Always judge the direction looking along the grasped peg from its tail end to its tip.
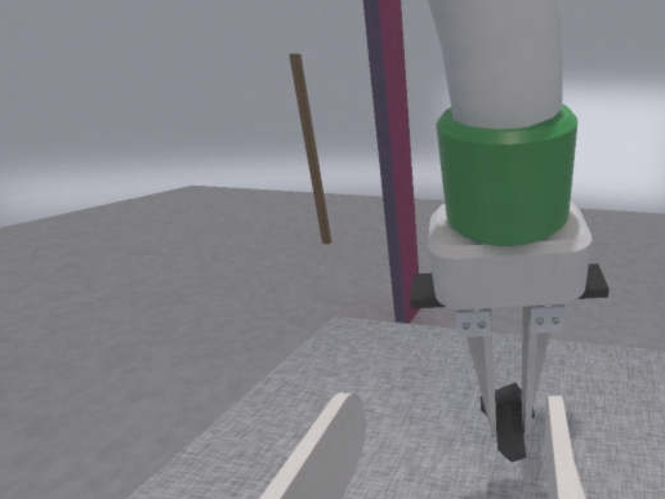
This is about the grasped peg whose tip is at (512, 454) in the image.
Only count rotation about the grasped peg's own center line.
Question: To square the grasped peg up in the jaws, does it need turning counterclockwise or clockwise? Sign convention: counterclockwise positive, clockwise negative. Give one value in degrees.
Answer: +27

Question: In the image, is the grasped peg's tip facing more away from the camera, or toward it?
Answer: toward

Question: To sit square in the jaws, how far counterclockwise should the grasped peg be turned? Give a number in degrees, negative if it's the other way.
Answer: +27
